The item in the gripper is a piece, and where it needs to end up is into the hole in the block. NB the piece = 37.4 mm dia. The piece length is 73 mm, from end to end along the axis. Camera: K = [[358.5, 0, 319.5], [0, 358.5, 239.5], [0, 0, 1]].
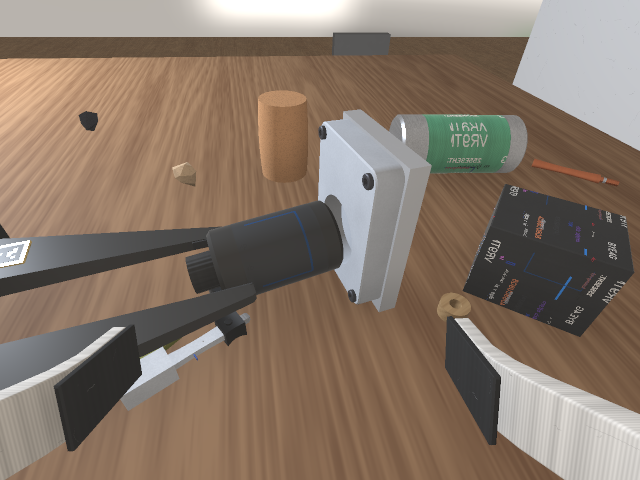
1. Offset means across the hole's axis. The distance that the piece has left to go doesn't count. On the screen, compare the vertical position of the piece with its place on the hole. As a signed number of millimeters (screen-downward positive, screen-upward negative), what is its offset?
+1.4 mm
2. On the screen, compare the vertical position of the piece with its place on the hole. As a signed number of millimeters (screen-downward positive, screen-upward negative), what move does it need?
-1.4 mm
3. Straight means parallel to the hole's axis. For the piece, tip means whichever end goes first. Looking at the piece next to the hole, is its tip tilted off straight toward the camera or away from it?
Its tip is tilted off toward the camera.
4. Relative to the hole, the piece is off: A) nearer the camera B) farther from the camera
A
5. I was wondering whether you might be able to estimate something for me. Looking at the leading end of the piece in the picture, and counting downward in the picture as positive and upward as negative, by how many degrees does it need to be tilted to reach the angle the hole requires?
+4°
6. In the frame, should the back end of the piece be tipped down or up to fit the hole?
up
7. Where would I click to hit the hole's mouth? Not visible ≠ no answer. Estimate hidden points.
x=336, y=229
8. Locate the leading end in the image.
x=330, y=233
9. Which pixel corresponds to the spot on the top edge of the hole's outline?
x=328, y=195
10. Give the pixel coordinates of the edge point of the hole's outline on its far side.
x=325, y=232
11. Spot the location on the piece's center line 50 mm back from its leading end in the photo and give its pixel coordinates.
x=238, y=261
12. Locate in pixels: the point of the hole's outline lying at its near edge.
x=349, y=226
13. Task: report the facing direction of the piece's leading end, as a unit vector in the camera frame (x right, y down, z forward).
[0.93, -0.28, 0.24]
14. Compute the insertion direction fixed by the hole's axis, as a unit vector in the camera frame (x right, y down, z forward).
[0.93, -0.21, 0.30]
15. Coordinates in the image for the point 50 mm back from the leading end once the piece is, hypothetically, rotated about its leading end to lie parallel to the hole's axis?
x=236, y=254
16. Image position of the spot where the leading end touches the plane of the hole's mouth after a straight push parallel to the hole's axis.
x=338, y=231
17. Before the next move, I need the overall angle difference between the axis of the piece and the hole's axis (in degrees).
6°
